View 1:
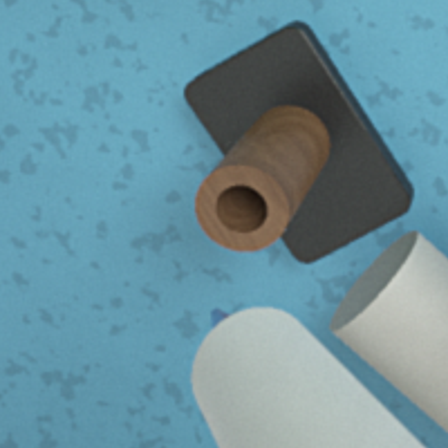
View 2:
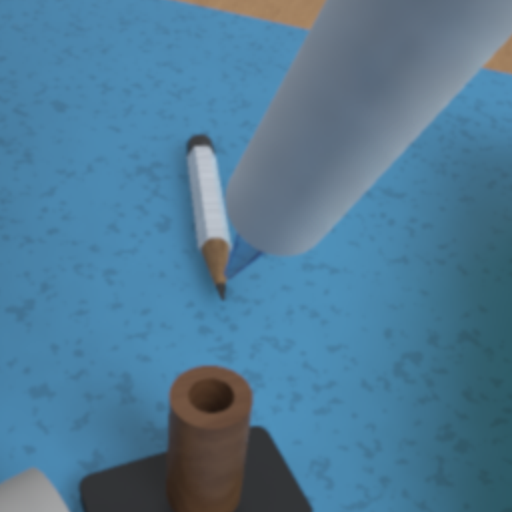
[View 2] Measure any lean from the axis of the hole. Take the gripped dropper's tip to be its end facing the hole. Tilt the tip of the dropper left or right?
Right
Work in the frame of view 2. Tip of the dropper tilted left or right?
Left
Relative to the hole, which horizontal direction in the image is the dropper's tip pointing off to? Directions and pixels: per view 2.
Left
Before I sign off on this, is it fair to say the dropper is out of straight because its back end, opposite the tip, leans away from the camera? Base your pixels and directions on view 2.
No
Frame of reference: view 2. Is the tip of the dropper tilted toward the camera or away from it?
away
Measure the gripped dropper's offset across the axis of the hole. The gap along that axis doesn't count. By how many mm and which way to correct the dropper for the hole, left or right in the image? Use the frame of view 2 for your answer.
1.2 mm left
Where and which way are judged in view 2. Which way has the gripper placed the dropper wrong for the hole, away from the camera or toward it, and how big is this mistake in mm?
Toward the camera, 8.4 mm.
